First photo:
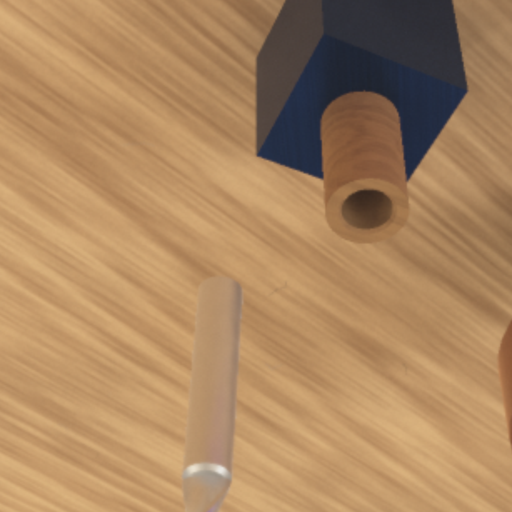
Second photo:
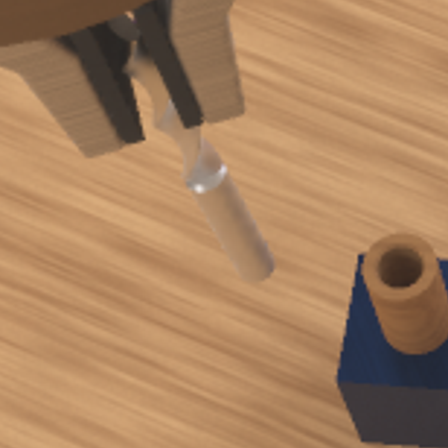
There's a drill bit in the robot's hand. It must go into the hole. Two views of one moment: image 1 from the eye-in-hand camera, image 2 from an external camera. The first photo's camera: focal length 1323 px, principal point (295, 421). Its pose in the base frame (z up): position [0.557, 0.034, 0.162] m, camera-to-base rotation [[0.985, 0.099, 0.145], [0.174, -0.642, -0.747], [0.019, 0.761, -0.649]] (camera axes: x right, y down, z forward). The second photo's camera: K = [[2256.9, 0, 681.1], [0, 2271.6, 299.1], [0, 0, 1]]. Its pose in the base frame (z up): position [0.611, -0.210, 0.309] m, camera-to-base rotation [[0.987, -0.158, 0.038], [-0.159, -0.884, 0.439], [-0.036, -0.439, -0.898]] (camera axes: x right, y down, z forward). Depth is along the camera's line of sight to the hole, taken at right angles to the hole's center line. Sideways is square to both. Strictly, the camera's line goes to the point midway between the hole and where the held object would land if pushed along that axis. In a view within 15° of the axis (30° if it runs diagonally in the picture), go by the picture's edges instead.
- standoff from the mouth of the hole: 0.013 m
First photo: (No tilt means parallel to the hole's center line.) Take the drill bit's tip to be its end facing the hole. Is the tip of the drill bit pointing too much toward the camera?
Yes
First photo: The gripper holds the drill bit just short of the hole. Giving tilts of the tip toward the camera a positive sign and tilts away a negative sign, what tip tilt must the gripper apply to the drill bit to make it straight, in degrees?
-2°
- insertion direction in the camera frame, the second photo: [0.04, 0.44, 0.90]
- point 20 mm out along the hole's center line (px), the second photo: (376, 194)
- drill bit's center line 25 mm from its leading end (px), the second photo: (207, 178)
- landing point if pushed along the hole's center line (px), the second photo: (276, 309)
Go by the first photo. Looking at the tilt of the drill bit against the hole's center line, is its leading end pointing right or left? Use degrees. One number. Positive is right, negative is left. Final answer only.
2
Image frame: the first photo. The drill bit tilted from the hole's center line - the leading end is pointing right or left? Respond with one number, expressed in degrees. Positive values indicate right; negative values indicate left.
2
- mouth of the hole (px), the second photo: (399, 266)
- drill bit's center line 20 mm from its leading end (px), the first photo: (210, 426)
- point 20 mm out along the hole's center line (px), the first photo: (377, 331)
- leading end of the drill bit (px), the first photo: (220, 288)
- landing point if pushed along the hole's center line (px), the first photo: (222, 216)
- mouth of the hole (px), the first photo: (367, 211)
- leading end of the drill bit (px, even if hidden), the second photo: (256, 266)
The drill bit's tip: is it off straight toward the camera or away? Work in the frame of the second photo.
Away, by 2°.
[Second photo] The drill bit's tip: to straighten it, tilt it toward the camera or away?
Toward, by 2°.
